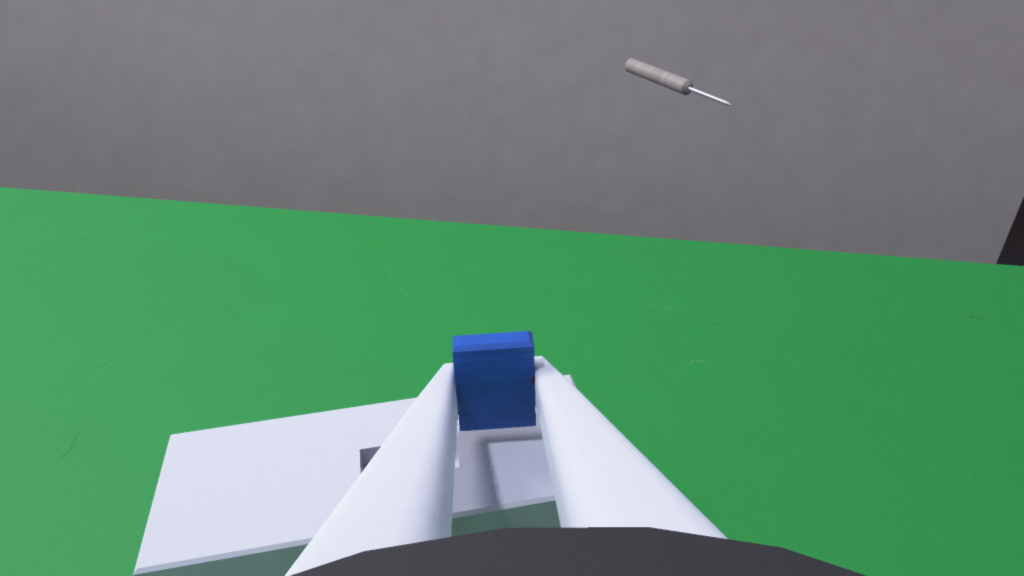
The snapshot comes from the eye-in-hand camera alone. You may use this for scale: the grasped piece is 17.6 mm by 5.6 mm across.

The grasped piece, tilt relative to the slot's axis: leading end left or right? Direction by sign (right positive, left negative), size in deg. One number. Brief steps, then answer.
Leading end at (497, 423)
20 mm back along its center line: (493, 354)
If it were straight, that would be at (494, 357)
The difference has a component of 0.4 px left
At about 4.55 px/mm, that's 0.4 / 4.55 = 0.1 mm
Its back end leans asin(0.1 / 20) = 0° that way
Answer: 0
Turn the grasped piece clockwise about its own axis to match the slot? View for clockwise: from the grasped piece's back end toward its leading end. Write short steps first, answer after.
Across its leading end, its midline runs from (464, 425) to (530, 420)
Matched to the slot, that would run from (464, 428) to (530, 418)
So it's rolled about 7° clockwise
Answer: no
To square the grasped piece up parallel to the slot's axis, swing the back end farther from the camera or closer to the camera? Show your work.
Leading end at (497, 423)
20 mm back along its center line: (493, 354)
If it were straight, that would be at (494, 357)
The difference has a component of 2.6 px farther from the camera
At about 2.92 px/mm, that's 2.6 / 2.92 = 0.9 mm
Its back end leans asin(0.9 / 20) = 3° that way, so its leading end points closer to the camera
Answer: closer
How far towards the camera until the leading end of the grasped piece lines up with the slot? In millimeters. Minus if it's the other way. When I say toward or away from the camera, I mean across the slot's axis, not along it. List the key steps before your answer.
Leading end at (497, 423), slot at (409, 457)
Gap along the axis ≈ 4.1 mm
Pushed straight in, it lands at (498, 435)
Its miss has a component of 11.5 px farther from the camera
Scale that way ≈ 3.15 px/mm
Offset = 11.5 / 3.15 = 3.7 mm
Answer: 3.7
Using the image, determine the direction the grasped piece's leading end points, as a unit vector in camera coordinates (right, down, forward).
[0.03, 0.85, 0.52]
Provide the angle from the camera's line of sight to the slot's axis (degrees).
44 degrees
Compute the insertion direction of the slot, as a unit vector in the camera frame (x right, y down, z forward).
[0.02, 0.83, 0.56]
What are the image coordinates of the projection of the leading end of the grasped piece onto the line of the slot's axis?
(407, 445)
